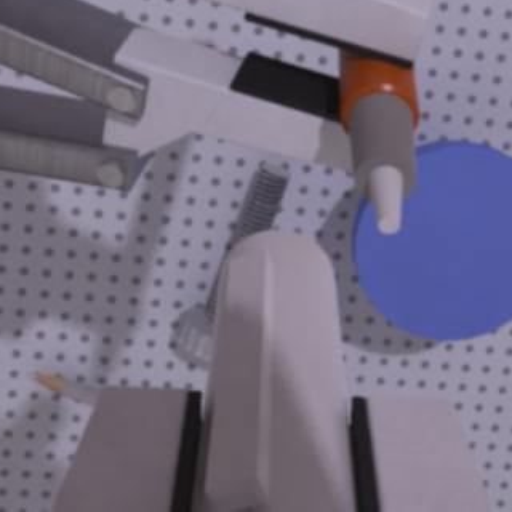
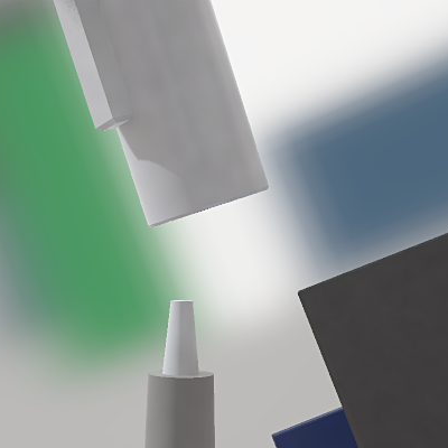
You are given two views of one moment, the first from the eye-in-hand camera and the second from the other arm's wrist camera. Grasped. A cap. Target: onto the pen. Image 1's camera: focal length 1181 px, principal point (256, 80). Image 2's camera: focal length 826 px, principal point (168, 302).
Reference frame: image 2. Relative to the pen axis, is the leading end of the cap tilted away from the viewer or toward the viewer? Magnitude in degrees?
Away, 3 deg

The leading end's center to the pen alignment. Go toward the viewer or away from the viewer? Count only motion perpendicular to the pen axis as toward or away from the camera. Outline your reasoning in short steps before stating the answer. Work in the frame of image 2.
Image 2: leading end at (209, 208), pen at (181, 300)
Image 1: leading end at (277, 282), pen at (389, 225)
Let g be the gap along the axis, d the offset away from image 2's camera, and s the offset to the right in image 2
s ≈ 3.0 mm
In image 2 it looks 9.9 mm out along the axis: 1.0 g + 0.04 d = 9.9
In image 1 it looks -13.6 mm across the axis (right is positive): 0.94 d - 0.33 s = -13.6
Solving: g = 10.4 mm, d = -13.4 mm
So: Away

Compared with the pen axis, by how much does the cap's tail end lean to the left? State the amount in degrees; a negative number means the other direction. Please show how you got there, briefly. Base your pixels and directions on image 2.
Leading end at (209, 208)
20 mm back along its center line: (151, 27)
If it were straight, that would be at (212, 19)
The difference has a component of 60.7 px to the left
At about 9.45 px/mm, that's 60.7 / 9.45 = 6.4 mm
Its tail end leans asin(6.4 / 20) = 19° that way, so its leading end points to the right
So: 19
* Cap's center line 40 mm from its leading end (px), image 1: (274, 481)
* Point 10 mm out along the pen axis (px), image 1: (393, 281)
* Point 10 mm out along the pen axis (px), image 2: (183, 220)
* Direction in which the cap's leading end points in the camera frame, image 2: [0.31, 0.95, 0.09]
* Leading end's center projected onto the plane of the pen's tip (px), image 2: (207, 306)
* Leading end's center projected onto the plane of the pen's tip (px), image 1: (279, 223)

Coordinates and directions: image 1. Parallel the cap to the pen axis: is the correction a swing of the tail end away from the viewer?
Yes

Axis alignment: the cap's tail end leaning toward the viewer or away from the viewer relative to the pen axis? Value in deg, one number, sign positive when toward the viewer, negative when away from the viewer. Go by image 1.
19
